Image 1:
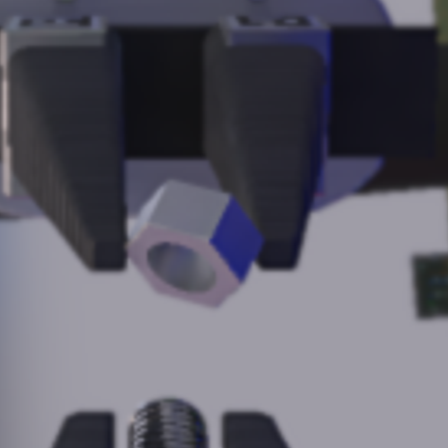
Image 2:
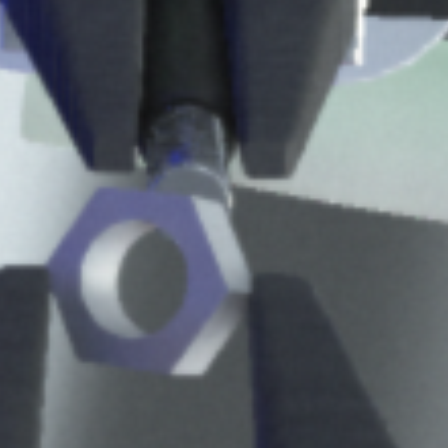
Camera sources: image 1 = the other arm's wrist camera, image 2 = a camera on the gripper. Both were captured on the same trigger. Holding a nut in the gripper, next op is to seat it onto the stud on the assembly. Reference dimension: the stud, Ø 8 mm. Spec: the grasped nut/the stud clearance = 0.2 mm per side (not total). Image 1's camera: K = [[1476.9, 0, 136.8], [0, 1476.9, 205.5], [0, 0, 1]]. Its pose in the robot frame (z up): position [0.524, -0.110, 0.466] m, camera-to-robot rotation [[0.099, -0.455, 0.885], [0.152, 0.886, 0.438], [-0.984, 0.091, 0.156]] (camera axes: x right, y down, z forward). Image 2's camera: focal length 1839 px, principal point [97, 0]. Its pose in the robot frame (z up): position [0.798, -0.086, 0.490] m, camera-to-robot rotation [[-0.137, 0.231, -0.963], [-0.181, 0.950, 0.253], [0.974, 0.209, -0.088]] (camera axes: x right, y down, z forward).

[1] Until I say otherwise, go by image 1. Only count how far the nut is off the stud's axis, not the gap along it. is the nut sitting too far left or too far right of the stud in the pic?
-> too far right

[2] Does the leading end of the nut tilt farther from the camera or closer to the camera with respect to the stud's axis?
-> farther

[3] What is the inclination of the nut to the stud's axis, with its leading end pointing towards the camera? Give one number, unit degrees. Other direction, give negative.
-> -23.9

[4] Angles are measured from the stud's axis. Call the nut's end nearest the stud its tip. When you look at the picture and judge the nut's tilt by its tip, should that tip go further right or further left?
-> The tip should go further right.

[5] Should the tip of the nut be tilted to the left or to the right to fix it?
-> The tip should be tilted to the right.

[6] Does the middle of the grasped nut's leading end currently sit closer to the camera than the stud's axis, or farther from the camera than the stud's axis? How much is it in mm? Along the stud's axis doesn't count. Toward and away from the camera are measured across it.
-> 3.5 mm closer

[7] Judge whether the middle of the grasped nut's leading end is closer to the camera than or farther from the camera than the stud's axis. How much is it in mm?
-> 3.5 mm closer

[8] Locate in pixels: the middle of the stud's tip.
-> [167, 429]

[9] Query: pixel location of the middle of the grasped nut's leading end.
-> [181, 268]

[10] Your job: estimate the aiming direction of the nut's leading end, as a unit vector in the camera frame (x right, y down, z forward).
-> [-0.38, 0.72, -0.58]

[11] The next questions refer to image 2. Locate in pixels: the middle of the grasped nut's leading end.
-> [167, 282]

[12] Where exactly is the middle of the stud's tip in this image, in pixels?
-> [188, 206]

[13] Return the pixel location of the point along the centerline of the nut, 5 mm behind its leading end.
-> [143, 279]

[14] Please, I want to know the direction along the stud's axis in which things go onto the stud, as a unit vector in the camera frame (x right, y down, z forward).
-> [0.04, -0.25, 0.97]

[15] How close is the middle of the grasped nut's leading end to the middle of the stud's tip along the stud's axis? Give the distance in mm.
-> 25.9 mm

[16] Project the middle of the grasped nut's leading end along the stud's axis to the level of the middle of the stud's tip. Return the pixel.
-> [168, 167]

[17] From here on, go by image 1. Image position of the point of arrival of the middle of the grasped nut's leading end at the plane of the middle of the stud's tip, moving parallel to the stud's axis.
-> [188, 397]
